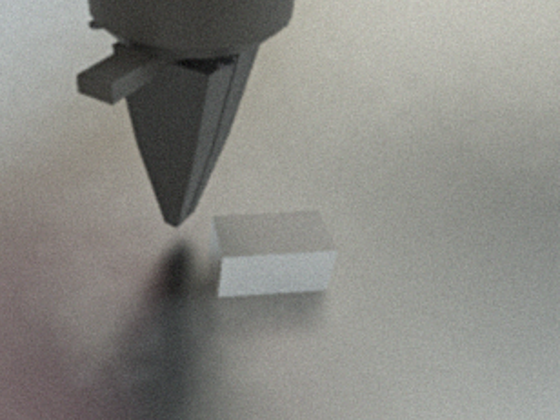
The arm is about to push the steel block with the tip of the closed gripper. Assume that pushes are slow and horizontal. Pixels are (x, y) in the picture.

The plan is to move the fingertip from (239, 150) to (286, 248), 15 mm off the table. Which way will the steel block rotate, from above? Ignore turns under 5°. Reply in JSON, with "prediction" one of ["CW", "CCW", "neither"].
{"prediction": "CW"}
